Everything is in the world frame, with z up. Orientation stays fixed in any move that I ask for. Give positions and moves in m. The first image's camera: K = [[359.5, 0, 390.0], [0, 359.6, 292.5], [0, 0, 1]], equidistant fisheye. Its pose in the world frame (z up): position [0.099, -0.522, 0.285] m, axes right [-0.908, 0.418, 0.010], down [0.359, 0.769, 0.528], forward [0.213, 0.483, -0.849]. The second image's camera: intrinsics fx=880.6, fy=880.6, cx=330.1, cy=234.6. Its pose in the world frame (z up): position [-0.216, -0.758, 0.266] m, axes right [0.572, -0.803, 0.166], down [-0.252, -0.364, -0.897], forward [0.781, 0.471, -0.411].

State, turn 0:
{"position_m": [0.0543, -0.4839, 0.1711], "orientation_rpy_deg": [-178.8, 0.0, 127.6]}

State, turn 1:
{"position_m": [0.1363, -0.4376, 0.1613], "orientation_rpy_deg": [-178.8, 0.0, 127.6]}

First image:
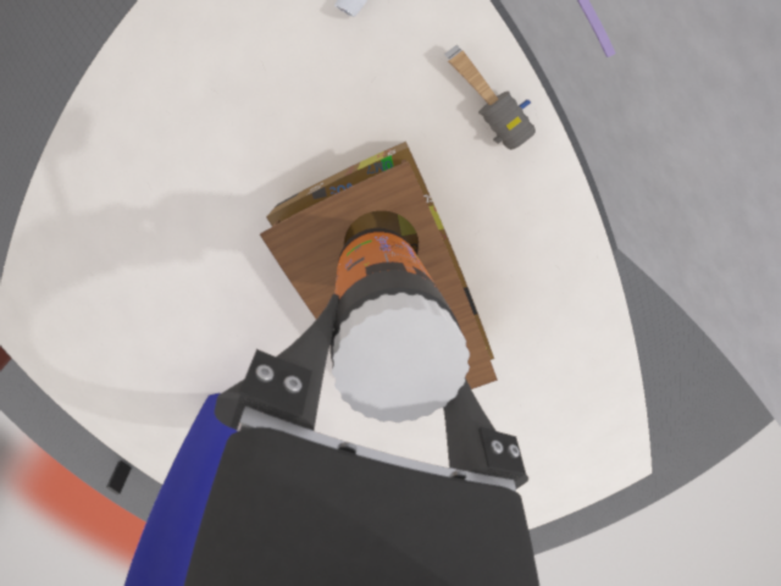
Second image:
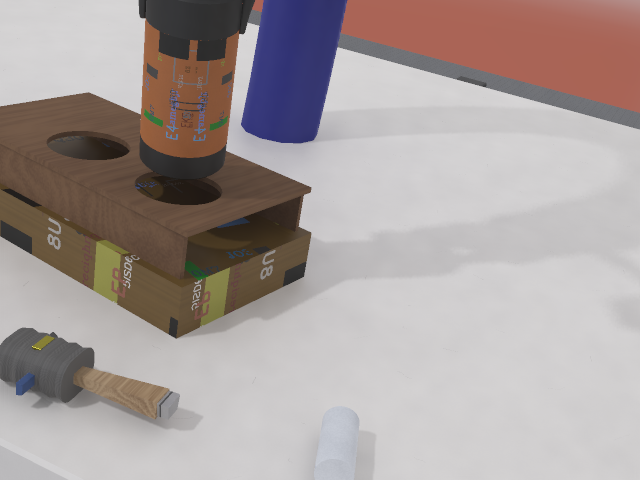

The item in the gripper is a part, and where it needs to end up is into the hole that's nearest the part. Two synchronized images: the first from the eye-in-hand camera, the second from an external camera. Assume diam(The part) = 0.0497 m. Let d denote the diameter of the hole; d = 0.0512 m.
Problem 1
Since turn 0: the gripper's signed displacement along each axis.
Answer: [0.0820, 0.0463, -0.0098]
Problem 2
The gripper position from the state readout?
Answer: [0.1363, -0.4376, 0.1613]
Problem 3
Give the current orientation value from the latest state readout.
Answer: [-178.8, 0.0, 127.6]
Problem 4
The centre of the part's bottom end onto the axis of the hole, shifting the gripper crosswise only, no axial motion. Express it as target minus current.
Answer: [-0.0051, -0.0043, 0.0000]
